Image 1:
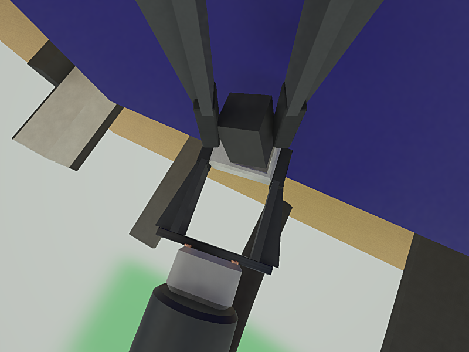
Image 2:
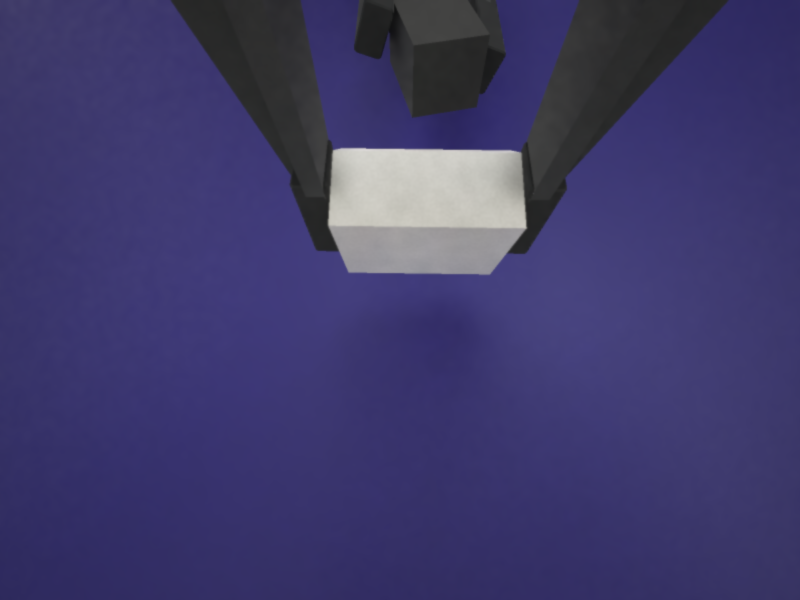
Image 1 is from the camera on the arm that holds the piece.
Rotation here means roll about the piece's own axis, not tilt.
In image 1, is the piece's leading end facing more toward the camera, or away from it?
Away
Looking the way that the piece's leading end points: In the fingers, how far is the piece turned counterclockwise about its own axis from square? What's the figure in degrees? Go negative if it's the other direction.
-19
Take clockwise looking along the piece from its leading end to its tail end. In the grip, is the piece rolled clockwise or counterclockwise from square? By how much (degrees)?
Counterclockwise, 19°
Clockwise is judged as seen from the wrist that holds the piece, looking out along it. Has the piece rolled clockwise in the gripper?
Yes
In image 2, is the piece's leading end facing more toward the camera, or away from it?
Toward
